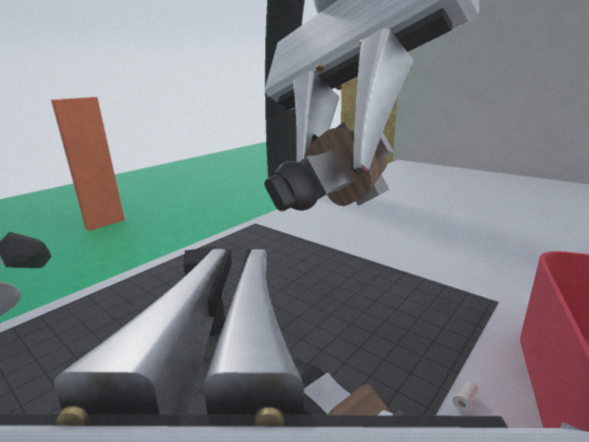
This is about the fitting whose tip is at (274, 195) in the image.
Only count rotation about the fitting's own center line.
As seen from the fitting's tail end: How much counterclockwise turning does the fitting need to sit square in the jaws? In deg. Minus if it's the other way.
14
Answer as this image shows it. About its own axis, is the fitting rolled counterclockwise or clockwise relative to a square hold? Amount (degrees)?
14 degrees counterclockwise
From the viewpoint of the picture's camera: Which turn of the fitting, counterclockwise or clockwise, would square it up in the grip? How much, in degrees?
14 degrees clockwise
